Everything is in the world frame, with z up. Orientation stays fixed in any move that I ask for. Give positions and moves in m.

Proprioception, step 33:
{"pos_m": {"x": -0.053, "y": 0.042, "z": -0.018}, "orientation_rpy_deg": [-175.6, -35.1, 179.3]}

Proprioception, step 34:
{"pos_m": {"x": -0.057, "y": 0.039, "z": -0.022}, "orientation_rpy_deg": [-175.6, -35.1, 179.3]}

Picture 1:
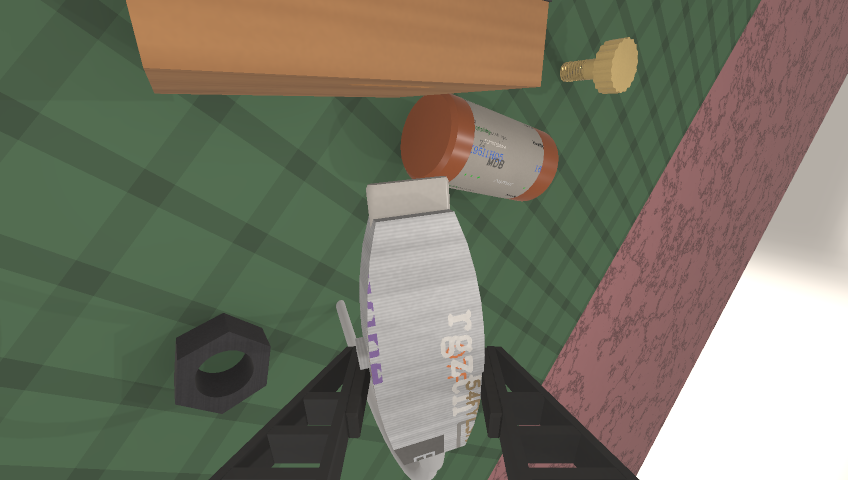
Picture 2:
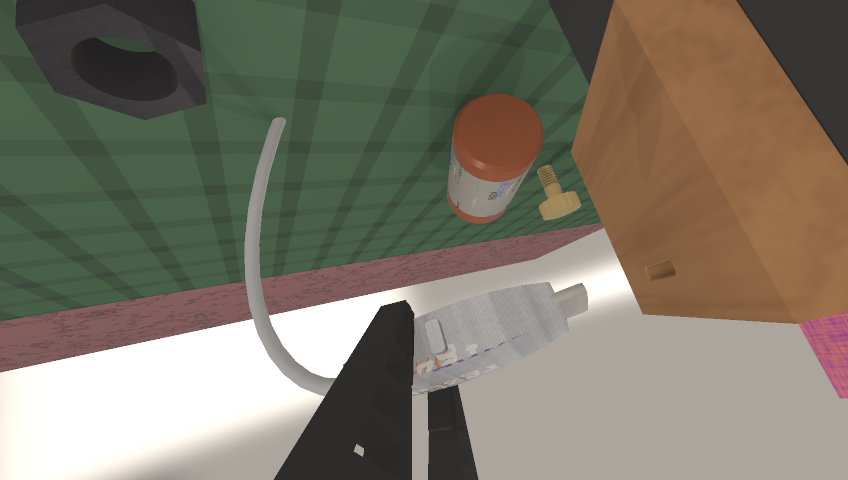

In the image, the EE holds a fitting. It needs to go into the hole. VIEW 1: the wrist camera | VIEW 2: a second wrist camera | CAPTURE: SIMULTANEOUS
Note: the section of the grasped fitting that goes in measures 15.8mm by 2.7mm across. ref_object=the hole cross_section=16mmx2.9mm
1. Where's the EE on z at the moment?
-0.022
